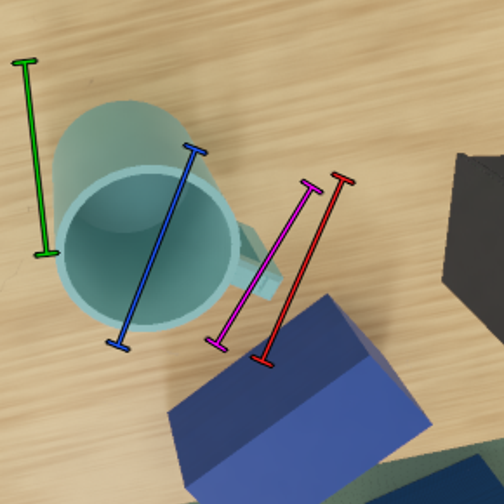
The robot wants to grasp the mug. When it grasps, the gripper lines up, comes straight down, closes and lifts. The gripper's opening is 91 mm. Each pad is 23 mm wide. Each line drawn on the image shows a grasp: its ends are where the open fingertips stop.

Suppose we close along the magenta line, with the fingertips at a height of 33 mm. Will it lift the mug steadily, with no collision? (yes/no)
yes
